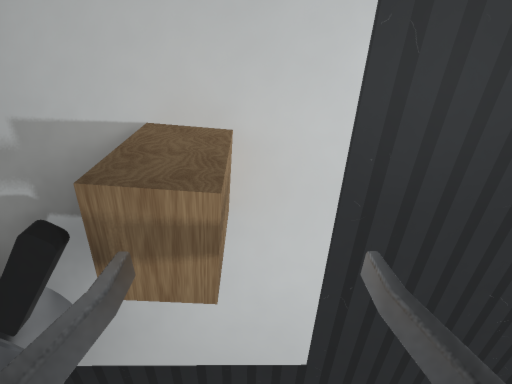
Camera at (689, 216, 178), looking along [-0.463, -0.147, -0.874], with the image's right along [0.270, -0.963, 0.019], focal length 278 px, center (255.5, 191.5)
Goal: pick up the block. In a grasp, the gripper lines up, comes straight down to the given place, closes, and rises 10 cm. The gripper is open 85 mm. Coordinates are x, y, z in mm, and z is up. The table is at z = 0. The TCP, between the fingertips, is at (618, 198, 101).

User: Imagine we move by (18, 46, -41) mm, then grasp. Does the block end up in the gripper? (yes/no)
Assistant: no
